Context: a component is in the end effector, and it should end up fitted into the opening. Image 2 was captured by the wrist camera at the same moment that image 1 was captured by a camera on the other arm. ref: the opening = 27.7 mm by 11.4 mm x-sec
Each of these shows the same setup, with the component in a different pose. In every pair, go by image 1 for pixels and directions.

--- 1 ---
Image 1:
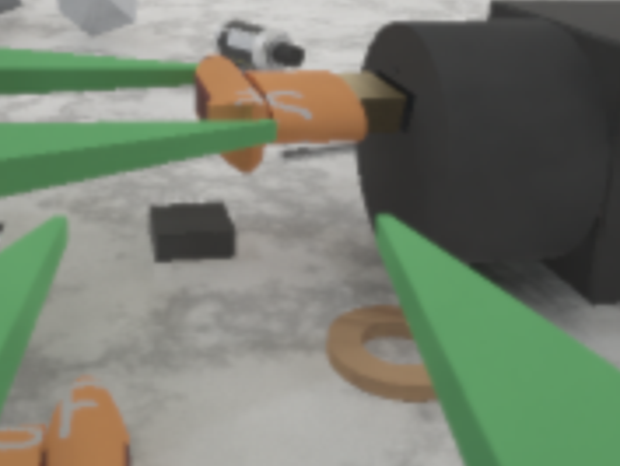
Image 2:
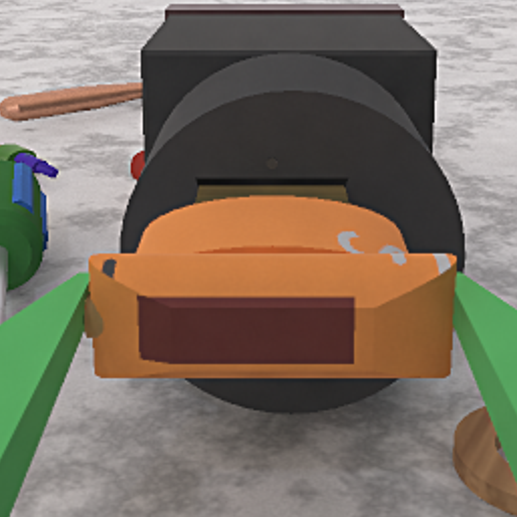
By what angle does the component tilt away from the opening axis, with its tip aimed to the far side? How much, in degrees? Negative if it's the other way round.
0

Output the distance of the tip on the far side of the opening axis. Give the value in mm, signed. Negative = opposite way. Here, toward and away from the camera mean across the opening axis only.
0.0

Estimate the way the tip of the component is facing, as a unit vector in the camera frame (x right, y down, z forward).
[0.98, -0.03, 0.18]

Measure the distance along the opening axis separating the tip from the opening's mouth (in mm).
1.9

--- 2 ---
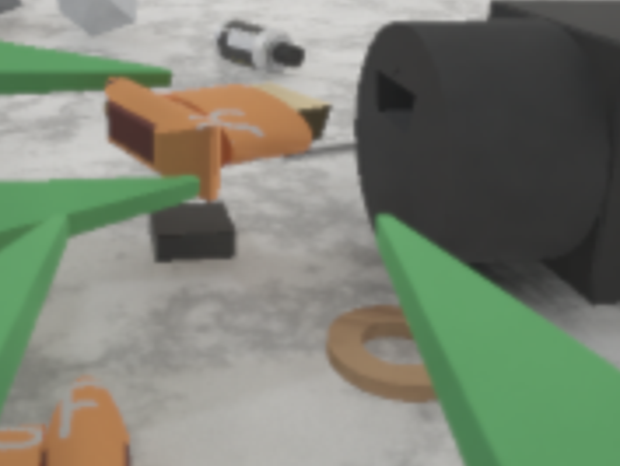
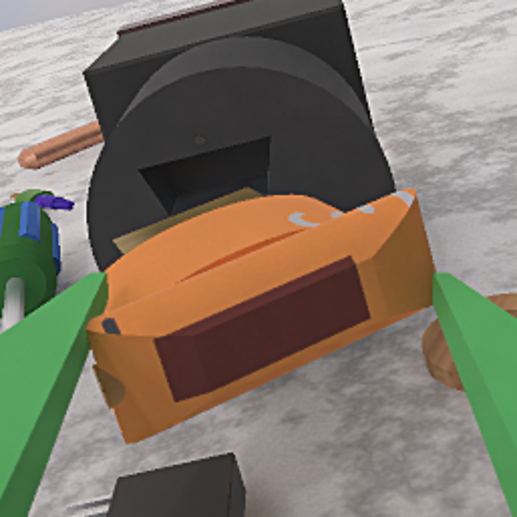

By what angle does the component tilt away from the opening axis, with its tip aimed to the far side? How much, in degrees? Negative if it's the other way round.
21

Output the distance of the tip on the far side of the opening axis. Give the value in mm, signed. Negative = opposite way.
4.0

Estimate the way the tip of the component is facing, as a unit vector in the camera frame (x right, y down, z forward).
[0.84, -0.11, 0.53]

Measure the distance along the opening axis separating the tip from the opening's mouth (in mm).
24.0

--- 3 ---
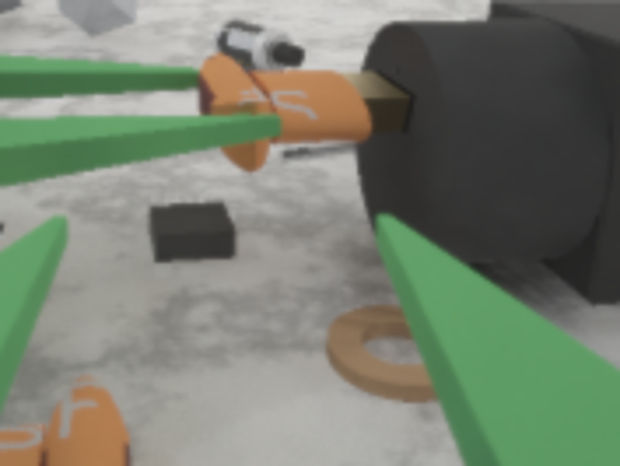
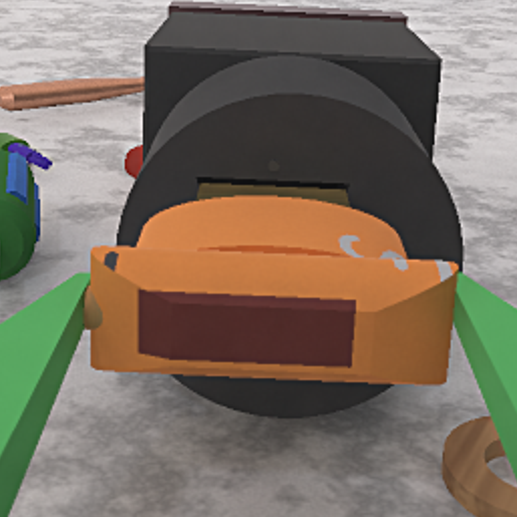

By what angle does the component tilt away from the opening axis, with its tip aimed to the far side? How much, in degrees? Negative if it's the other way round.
0

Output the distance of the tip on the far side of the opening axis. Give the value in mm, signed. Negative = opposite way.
0.0

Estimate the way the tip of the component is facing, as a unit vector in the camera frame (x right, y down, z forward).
[0.98, -0.03, 0.18]

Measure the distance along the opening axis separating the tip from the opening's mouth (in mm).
0.8

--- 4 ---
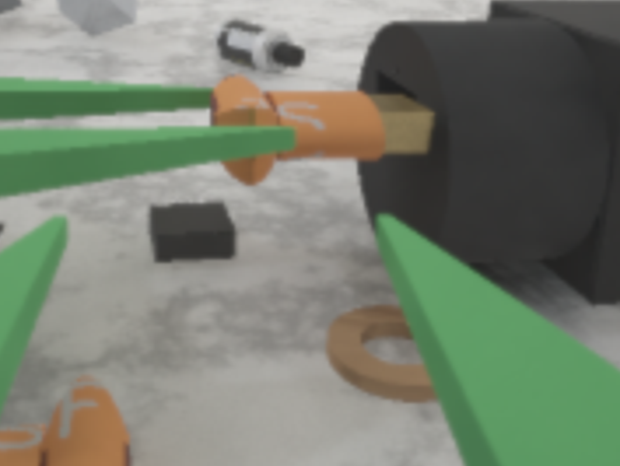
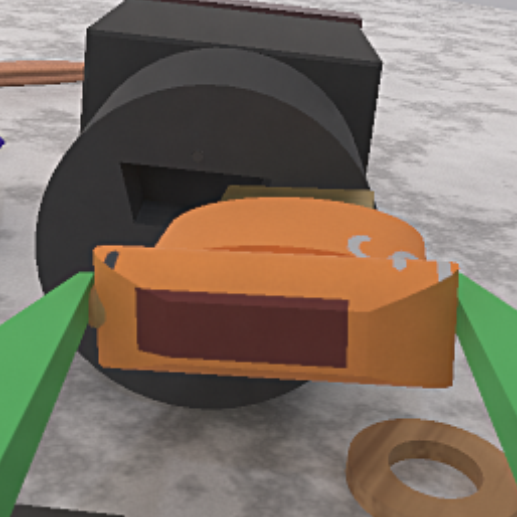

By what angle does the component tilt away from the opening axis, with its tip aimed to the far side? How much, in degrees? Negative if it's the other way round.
-7

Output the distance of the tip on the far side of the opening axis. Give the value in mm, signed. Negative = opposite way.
-18.7

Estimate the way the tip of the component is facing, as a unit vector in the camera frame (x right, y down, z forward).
[1.00, 0.00, 0.06]

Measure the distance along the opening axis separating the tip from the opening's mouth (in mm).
1.7

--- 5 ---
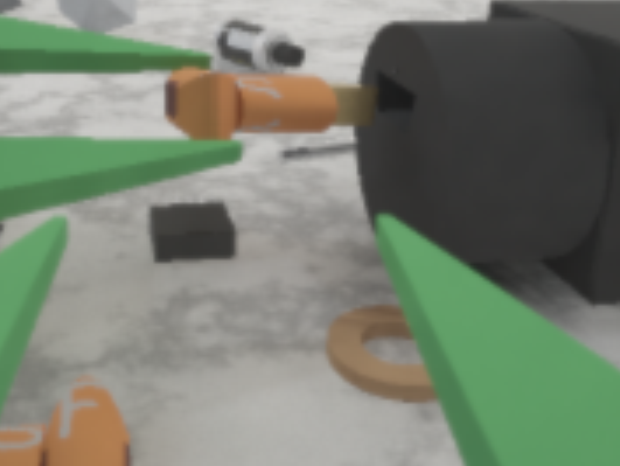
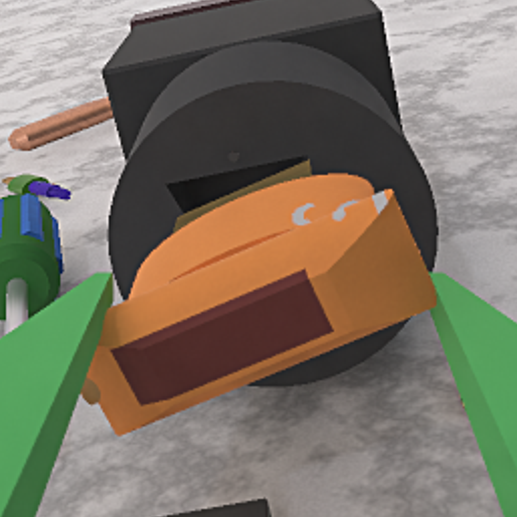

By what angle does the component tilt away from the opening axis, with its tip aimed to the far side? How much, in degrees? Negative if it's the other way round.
0

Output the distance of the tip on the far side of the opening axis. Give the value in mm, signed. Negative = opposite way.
-2.4

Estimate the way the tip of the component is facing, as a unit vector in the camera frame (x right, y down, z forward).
[0.98, 0.01, 0.18]

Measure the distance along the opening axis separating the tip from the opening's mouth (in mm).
9.9

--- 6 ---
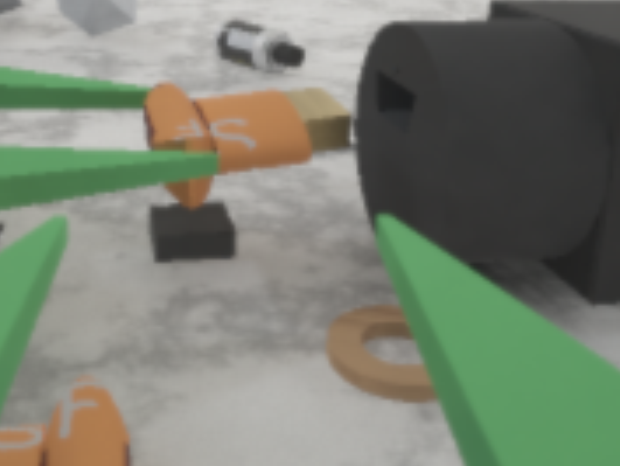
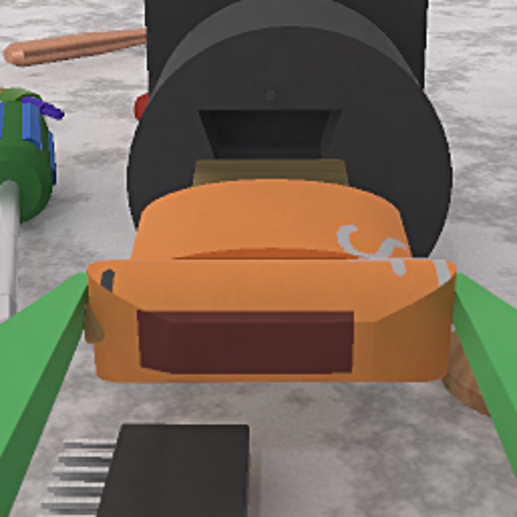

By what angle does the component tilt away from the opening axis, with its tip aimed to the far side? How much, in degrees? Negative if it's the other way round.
-1

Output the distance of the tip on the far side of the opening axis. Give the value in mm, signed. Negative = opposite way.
1.1

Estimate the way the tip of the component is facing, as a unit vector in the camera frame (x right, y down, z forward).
[0.98, -0.12, 0.16]

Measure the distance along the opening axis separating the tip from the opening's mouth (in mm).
15.2
